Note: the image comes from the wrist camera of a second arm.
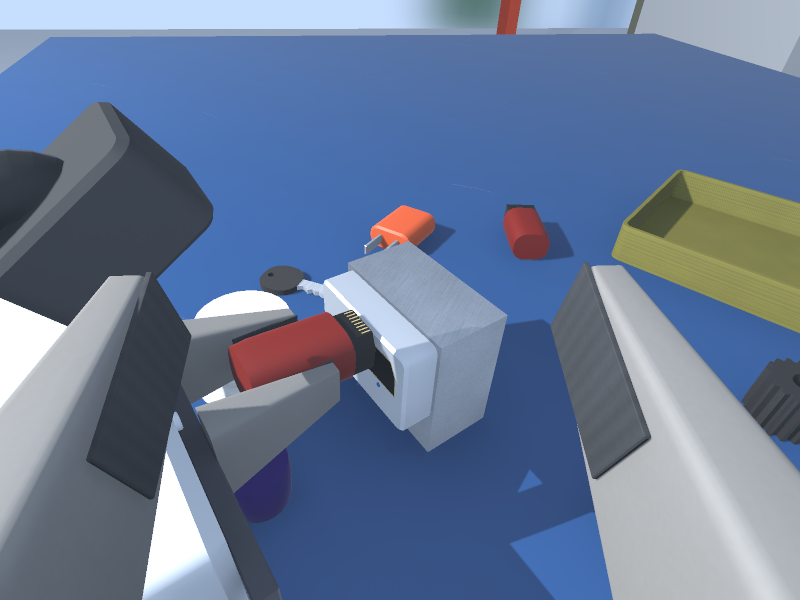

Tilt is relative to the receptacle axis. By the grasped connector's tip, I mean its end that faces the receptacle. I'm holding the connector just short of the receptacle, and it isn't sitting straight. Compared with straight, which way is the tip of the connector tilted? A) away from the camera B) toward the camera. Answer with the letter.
A

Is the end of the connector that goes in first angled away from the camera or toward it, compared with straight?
away

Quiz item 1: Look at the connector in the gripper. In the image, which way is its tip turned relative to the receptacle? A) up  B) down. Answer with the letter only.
B

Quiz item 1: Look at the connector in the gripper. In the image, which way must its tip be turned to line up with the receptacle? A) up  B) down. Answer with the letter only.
A

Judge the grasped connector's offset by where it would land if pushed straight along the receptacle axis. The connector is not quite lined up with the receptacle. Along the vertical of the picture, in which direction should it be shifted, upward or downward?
Downward
